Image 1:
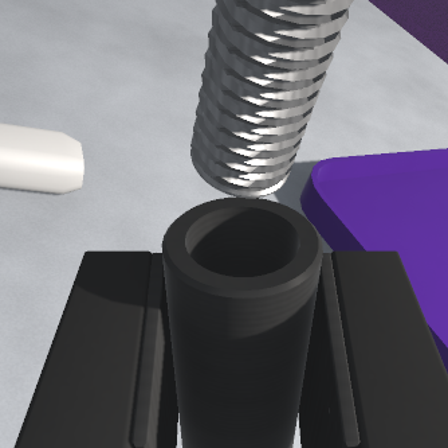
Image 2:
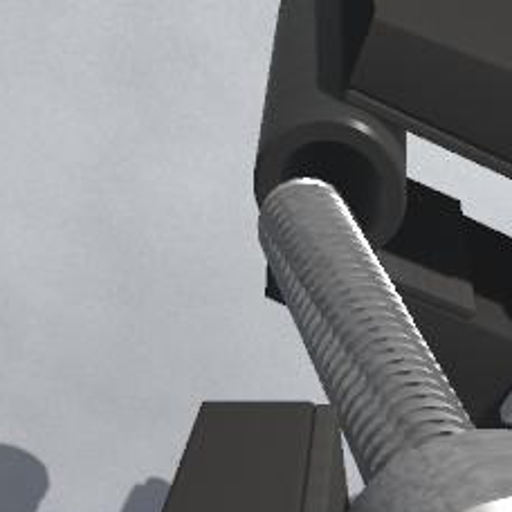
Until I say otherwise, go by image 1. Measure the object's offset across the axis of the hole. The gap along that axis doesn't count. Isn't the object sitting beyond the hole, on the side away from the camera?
Yes

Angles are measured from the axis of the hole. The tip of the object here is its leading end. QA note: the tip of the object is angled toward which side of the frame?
Left

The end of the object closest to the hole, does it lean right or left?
It leans left.

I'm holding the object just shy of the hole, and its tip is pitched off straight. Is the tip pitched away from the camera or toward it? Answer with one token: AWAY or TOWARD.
AWAY

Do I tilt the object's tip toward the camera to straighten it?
Yes.

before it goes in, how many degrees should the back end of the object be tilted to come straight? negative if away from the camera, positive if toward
-13°
